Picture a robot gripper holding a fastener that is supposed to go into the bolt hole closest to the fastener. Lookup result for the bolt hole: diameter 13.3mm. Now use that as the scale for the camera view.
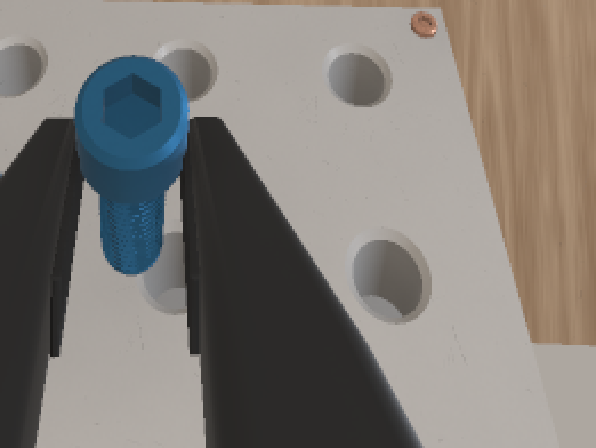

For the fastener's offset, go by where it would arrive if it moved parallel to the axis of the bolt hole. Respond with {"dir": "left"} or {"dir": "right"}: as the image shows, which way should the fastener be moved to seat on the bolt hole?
{"dir": "right"}
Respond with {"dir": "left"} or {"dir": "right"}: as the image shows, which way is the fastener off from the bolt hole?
{"dir": "left"}
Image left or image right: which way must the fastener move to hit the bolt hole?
Image right
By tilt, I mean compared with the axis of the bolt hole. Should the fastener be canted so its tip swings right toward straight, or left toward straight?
Right
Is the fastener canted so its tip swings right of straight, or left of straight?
Left
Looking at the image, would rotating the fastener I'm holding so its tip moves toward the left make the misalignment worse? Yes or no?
Yes
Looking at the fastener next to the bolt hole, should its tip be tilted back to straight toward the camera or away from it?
Its tip should be tilted back toward the camera.
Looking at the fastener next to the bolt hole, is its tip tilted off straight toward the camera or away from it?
Its tip is tilted off away from the camera.
